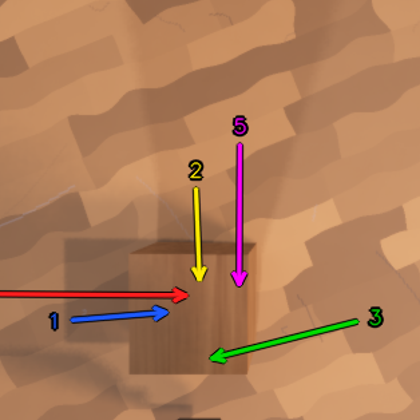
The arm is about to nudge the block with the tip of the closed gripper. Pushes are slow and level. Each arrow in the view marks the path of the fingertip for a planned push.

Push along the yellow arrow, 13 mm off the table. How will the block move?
It slides along with almost no turn.
